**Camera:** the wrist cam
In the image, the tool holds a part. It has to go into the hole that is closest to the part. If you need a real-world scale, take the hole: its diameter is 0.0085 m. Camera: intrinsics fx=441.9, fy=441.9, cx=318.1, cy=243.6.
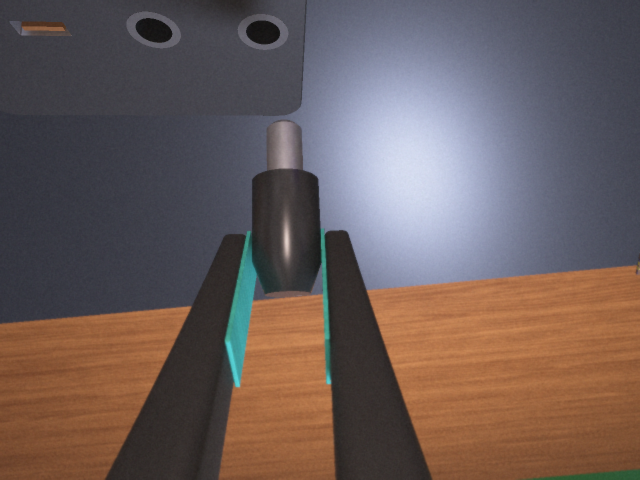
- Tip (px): (284, 125)
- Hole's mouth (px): (263, 32)
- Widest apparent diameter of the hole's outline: 34 px
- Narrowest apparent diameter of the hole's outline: 24 px
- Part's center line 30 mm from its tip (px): (287, 251)
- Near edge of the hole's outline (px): (262, 20)
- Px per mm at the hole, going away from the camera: 2.9
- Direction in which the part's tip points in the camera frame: [-0.04, -0.97, 0.24]
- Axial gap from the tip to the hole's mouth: 26.3 mm
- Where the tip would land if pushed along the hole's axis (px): (282, 30)
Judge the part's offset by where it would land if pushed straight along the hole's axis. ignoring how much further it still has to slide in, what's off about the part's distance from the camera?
it's too close
